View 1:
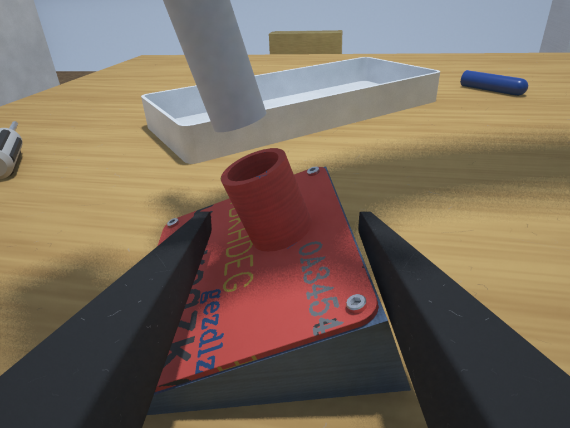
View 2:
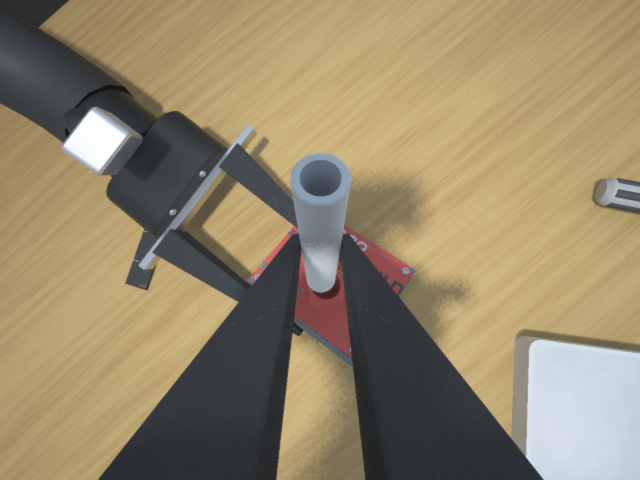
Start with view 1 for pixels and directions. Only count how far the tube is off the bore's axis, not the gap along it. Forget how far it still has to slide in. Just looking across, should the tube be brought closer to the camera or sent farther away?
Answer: farther away

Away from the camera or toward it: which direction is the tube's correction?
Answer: Away from the camera.

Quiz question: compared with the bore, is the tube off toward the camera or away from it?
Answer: Toward it

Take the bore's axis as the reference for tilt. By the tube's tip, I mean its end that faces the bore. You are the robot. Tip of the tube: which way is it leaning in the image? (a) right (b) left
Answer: b

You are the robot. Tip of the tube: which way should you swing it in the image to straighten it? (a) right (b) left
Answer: a

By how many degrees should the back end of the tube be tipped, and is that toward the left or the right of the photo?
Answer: 4°, toward the left.

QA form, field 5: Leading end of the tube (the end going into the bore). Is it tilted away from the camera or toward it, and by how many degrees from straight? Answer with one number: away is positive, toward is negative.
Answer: -2°

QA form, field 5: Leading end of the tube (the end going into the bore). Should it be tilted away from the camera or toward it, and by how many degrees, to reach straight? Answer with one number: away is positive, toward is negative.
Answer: 2°

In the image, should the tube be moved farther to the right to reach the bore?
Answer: No

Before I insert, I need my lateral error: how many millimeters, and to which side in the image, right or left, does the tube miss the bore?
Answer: 2.2 mm, right
